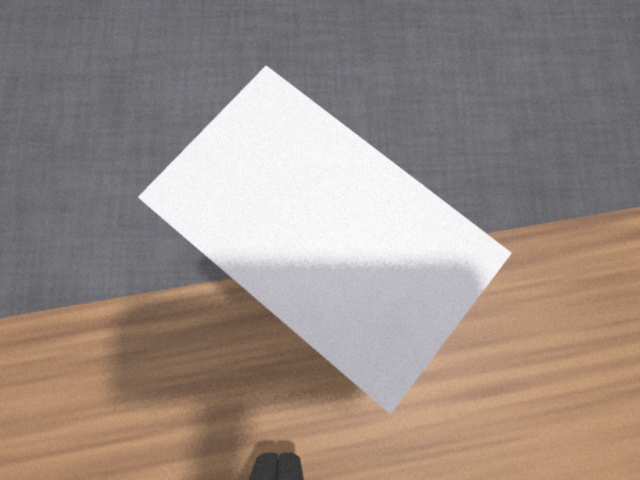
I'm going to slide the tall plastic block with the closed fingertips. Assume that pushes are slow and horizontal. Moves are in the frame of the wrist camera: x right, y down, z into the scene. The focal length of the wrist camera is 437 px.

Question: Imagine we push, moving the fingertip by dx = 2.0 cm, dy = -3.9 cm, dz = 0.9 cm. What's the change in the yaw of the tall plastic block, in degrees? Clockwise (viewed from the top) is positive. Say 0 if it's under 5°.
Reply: -27

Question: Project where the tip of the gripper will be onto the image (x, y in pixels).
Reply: [350, 308]

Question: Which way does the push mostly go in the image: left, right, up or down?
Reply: up

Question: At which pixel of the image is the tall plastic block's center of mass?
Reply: [320, 265]

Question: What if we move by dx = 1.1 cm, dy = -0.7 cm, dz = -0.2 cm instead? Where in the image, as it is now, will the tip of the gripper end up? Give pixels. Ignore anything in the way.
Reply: [319, 435]
